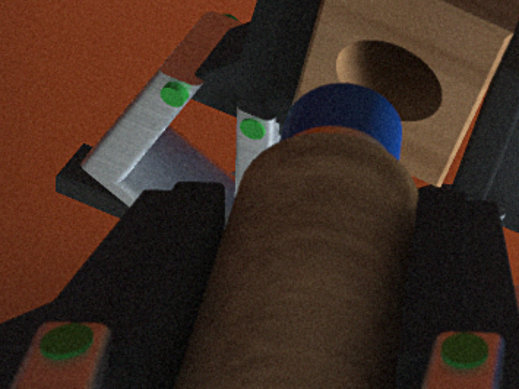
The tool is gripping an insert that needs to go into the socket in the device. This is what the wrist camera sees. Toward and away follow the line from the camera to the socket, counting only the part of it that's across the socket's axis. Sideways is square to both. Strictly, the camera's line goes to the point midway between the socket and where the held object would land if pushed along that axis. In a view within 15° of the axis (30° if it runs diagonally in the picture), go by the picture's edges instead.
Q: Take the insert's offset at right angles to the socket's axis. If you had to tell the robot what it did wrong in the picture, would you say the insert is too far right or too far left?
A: I'd say it's too far left.

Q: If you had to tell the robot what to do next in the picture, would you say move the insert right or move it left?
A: I'd say move it right.

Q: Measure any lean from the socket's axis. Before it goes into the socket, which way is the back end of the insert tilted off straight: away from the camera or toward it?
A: The back end is tilted 16.3° toward the camera.

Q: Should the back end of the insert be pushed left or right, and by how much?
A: Left, 11.7°

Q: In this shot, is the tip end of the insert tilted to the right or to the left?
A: It's tilted to the left.
